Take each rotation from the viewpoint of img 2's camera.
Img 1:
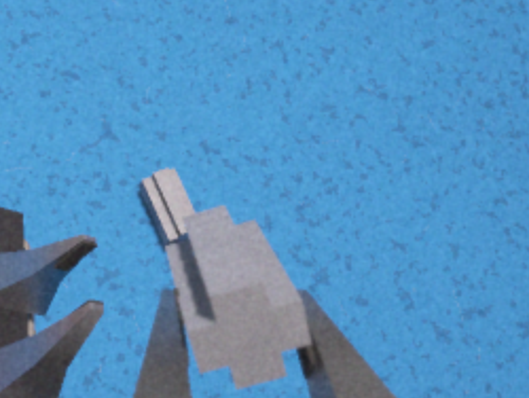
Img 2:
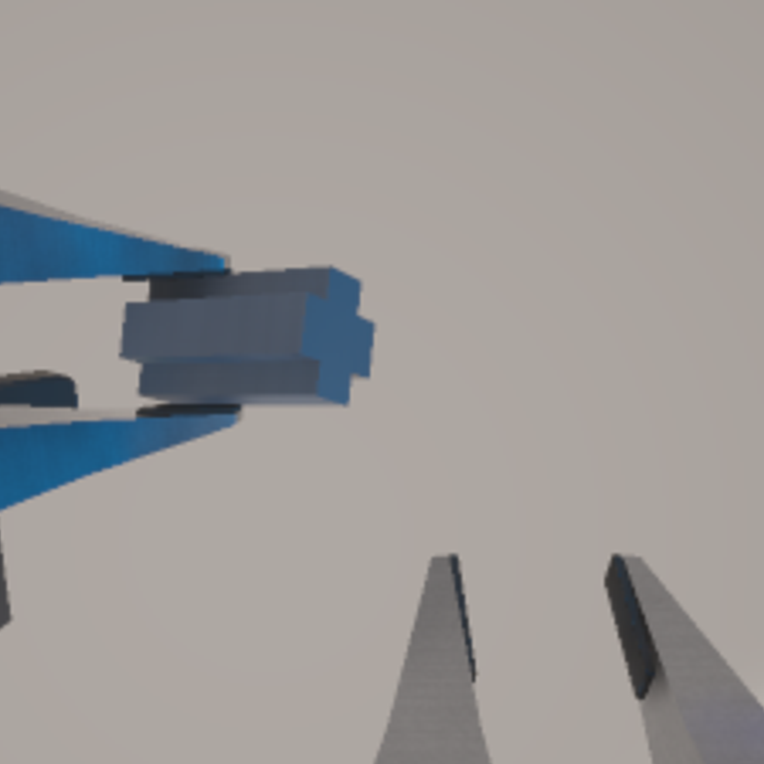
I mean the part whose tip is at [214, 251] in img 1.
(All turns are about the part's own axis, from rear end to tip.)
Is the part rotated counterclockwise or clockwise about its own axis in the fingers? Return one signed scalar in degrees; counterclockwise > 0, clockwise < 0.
-19

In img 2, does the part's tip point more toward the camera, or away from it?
Toward
